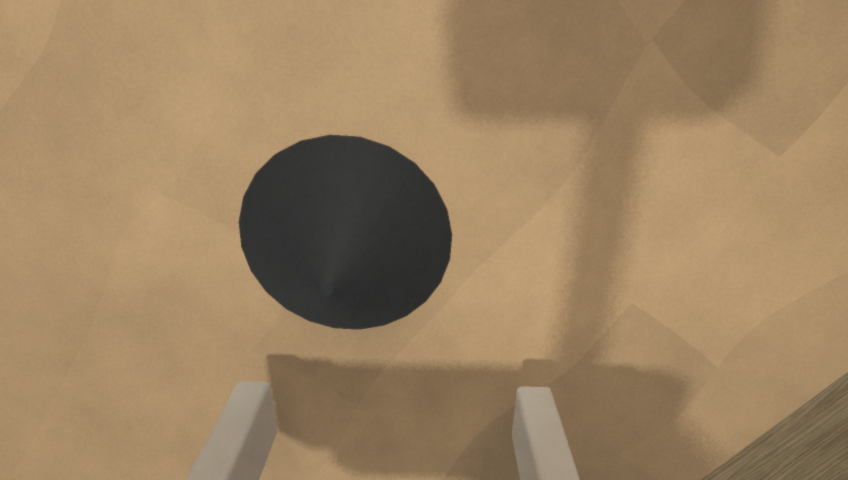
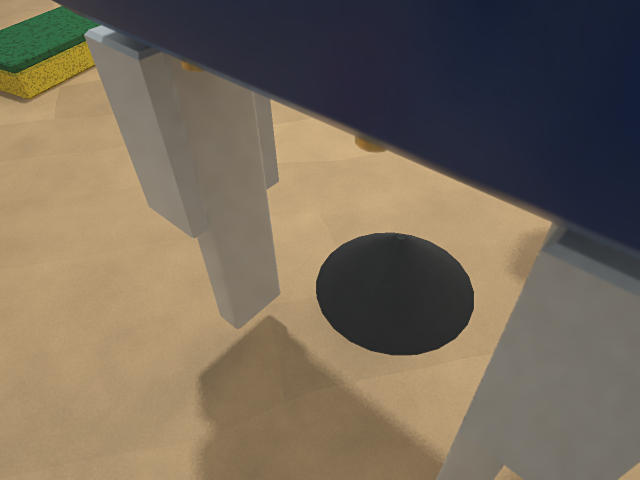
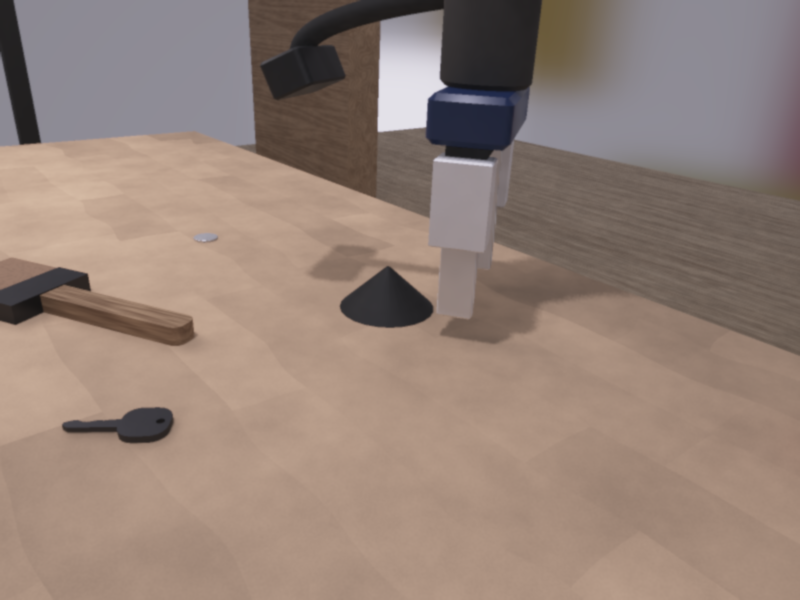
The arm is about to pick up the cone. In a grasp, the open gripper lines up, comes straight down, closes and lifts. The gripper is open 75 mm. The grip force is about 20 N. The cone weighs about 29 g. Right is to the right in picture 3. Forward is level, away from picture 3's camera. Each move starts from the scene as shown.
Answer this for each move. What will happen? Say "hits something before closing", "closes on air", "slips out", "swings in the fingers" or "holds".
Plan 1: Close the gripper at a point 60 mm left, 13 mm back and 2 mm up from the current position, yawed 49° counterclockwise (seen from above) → slips out
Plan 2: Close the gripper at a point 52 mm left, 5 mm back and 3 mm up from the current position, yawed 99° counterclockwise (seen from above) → slips out
